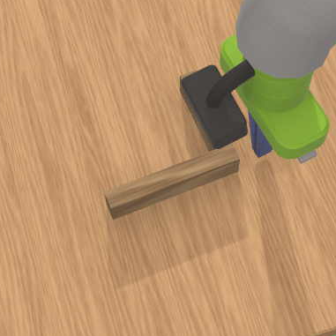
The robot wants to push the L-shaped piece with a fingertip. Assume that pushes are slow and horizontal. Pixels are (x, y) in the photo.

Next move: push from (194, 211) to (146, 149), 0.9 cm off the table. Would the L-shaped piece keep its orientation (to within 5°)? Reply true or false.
false
